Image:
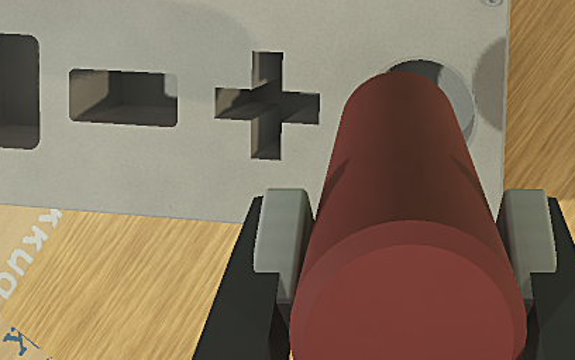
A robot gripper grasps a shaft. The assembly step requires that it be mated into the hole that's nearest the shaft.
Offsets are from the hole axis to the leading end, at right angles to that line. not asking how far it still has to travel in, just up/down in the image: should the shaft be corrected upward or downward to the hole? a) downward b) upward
a
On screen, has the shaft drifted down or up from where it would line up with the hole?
Up
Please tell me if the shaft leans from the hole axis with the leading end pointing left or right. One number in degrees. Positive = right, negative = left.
-9
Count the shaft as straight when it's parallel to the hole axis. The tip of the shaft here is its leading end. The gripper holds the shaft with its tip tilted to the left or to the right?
The tip is tilted to the left.
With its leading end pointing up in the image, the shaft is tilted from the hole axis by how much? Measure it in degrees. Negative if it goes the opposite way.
5
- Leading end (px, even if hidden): [398, 125]
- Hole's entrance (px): [419, 114]
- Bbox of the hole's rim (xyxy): [365, 60, 474, 168]
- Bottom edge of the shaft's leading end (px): [398, 172]
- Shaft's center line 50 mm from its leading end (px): [402, 215]
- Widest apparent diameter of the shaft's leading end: 99 px
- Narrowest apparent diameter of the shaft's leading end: 94 px
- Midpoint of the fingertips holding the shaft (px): [405, 209]
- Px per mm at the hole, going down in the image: 3.2
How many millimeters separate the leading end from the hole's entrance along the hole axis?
Hard to tell from nearly end-on: roughly 24 to 44 mm. A look from the side would settle it.
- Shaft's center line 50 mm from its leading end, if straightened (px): [356, 188]
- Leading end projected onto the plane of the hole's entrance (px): [415, 99]
